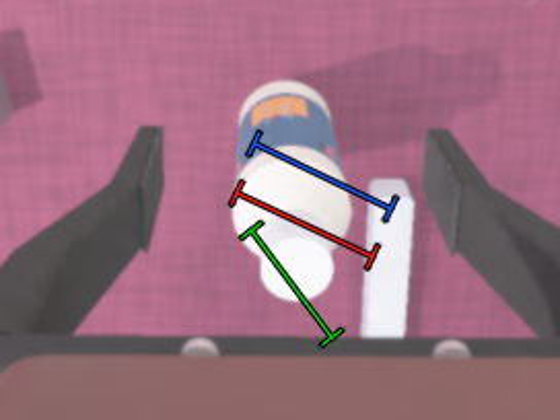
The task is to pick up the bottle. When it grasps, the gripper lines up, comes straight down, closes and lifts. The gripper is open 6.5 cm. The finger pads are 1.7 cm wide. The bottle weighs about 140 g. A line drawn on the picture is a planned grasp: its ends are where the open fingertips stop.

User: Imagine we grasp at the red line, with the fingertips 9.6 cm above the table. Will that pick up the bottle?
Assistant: Yes
